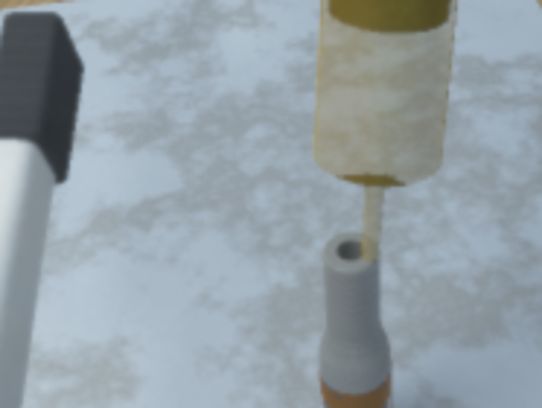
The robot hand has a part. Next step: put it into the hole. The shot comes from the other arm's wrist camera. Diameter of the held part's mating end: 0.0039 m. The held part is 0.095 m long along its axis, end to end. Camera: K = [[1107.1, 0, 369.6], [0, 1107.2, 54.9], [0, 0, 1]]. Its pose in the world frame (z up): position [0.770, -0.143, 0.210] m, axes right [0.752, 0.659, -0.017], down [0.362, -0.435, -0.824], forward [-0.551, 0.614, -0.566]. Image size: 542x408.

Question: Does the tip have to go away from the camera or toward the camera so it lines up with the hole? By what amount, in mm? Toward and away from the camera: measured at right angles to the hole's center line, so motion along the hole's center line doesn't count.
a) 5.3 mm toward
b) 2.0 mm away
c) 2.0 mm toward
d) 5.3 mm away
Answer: d
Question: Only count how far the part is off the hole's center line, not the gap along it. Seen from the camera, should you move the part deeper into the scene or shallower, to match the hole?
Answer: Deeper
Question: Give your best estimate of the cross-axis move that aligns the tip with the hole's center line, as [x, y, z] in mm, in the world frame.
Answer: [-6.1, 1.5, 0.0]
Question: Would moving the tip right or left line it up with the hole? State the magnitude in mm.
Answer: Left, 3.5 mm
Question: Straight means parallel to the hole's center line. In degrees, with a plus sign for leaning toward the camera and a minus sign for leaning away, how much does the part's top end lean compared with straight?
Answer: -12°
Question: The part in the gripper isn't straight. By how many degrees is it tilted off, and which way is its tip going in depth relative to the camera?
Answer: 12°, tip toward the camera
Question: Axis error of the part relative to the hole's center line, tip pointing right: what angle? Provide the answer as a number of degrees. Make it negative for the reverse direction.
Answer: -5
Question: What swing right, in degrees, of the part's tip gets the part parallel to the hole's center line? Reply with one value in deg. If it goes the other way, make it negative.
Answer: 5
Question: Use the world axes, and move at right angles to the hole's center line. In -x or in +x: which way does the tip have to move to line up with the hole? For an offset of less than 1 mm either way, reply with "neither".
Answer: -x
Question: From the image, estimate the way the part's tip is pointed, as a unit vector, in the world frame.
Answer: [0.07, -0.21, -0.98]
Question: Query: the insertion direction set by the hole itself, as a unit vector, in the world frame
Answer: [0.00, 0.00, -1.00]
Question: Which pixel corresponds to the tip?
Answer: (369,258)
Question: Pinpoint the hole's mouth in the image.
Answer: (350,250)
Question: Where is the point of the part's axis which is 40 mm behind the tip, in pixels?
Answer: (384,59)
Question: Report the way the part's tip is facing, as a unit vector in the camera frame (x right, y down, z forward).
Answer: [-0.06, 0.92, 0.38]
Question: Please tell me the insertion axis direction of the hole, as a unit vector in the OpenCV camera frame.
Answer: [0.02, 0.82, 0.57]
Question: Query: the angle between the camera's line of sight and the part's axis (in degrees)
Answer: 57°
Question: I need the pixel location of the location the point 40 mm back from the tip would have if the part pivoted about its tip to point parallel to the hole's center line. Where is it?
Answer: (365,83)
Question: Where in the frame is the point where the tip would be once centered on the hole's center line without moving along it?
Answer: (350,238)
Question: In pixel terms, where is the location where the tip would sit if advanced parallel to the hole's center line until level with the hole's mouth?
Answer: (369,269)
